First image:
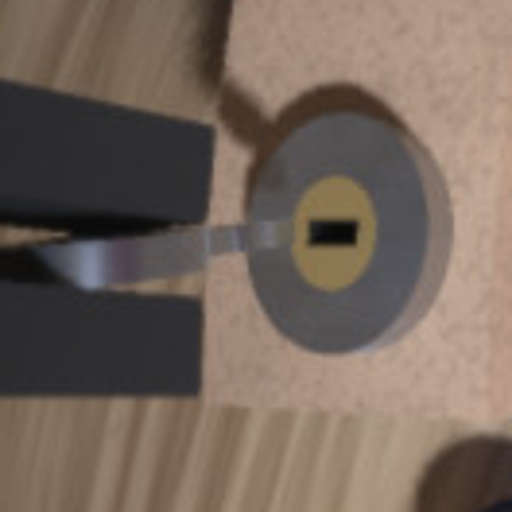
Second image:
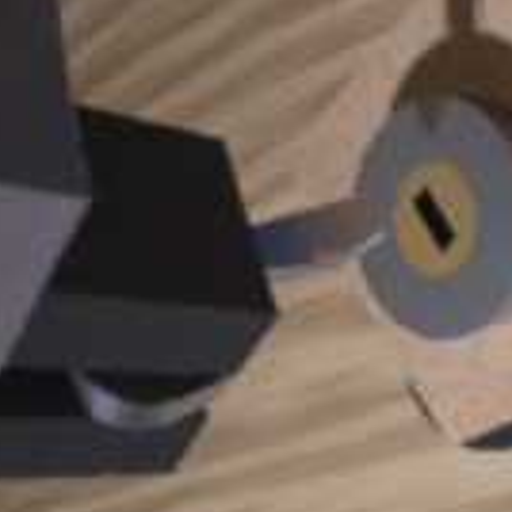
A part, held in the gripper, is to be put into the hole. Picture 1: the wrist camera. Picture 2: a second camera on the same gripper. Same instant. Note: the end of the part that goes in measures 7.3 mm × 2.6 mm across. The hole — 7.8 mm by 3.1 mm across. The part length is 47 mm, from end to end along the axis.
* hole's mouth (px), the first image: [332, 233]
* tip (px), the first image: [287, 231]
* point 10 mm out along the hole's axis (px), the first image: [288, 228]
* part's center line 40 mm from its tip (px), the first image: [60, 263]
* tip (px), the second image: [381, 225]
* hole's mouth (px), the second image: [433, 219]
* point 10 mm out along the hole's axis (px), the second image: [381, 228]
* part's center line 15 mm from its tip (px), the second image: [288, 254]
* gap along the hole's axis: 9.3 mm
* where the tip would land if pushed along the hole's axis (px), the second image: [430, 217]
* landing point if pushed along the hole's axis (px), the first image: [328, 235]
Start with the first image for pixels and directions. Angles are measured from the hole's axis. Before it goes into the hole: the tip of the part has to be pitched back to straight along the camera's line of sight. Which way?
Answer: Toward the lens
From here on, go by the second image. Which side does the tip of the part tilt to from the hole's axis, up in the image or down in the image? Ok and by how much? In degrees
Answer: up, 5°
